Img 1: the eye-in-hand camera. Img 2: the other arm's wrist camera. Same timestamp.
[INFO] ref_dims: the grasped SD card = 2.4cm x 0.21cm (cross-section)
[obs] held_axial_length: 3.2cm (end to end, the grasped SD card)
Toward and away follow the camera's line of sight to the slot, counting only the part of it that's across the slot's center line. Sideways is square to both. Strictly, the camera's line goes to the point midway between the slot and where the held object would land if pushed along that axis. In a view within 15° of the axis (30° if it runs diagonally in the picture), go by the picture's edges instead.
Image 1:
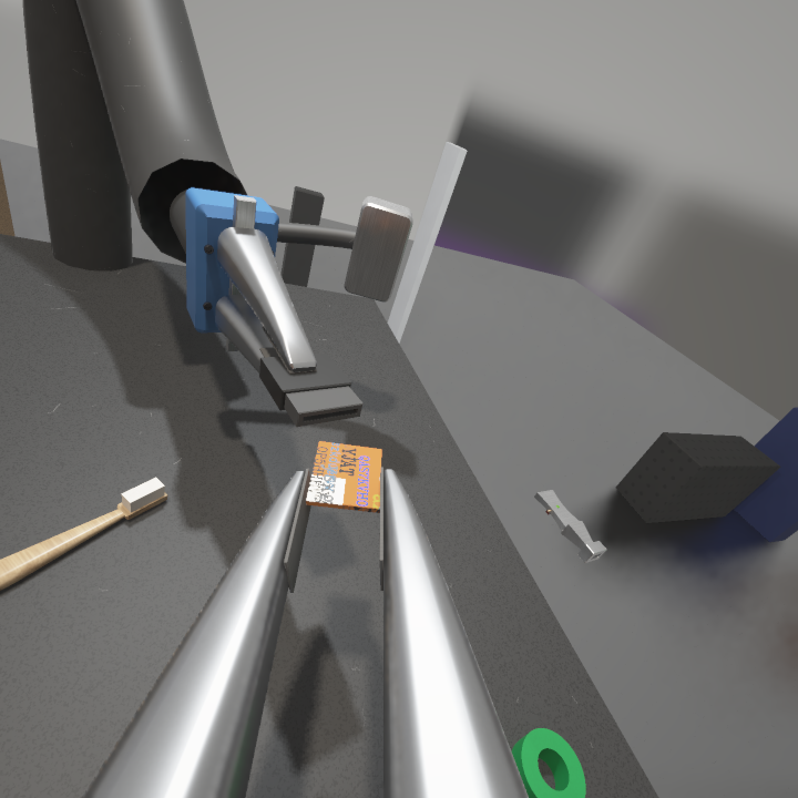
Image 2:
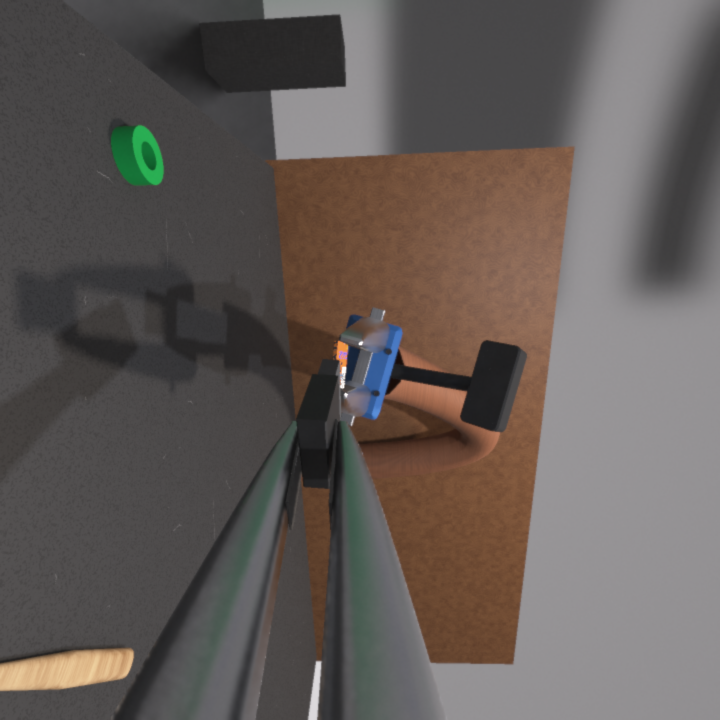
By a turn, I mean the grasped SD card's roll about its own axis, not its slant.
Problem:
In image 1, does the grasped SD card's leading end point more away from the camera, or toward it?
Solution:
Away
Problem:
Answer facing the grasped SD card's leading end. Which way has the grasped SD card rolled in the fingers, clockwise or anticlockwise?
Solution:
Anticlockwise
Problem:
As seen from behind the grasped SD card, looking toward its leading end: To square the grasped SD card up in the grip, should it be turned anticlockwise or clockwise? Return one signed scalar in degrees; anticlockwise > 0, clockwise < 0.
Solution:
10
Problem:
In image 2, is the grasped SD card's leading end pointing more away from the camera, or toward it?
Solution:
Toward
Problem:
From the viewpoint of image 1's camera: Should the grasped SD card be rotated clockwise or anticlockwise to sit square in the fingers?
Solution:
Anticlockwise
